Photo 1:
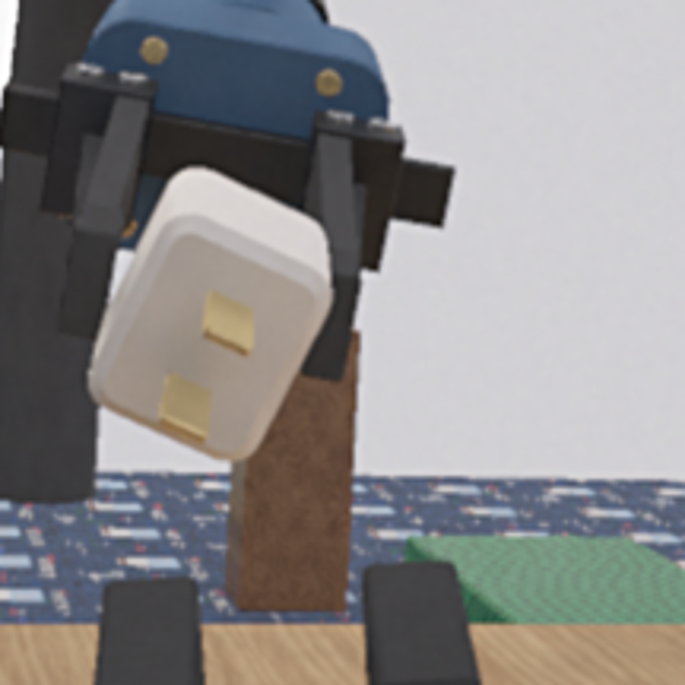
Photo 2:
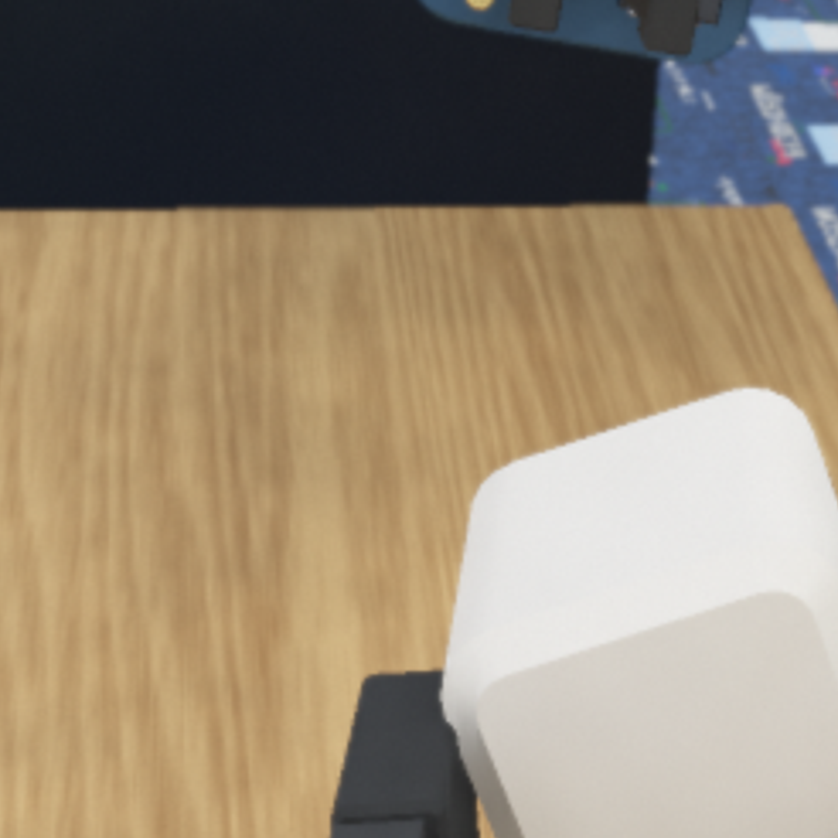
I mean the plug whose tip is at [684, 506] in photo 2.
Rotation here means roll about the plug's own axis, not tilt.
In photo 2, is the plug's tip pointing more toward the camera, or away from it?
away
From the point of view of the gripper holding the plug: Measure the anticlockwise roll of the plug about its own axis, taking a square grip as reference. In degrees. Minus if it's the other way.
16
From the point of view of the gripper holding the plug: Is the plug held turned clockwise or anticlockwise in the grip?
anticlockwise
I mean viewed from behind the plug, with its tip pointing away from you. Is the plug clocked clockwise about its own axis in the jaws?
no
